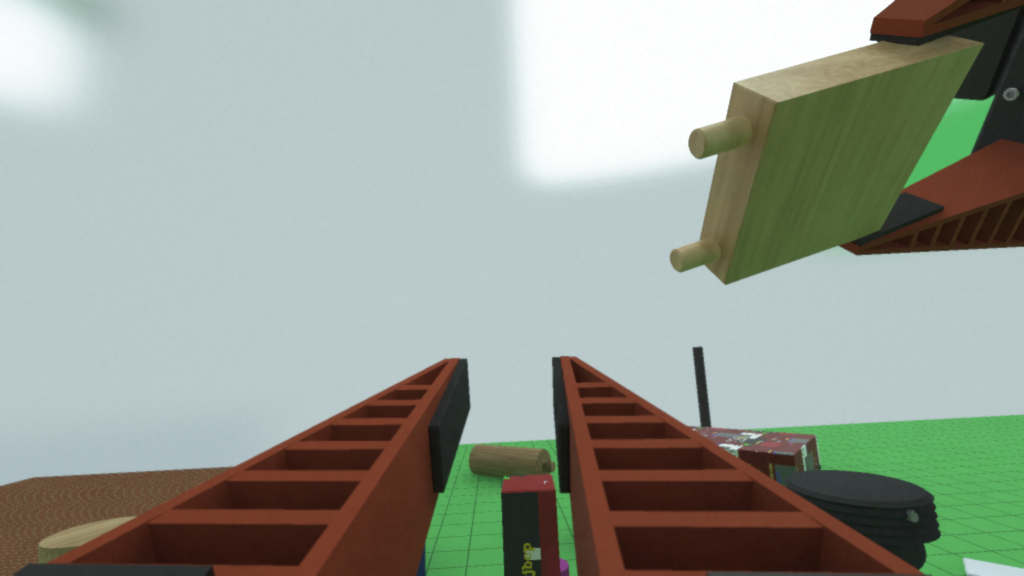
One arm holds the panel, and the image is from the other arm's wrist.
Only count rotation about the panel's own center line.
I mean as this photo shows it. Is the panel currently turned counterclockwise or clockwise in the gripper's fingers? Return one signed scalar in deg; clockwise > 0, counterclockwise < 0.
7
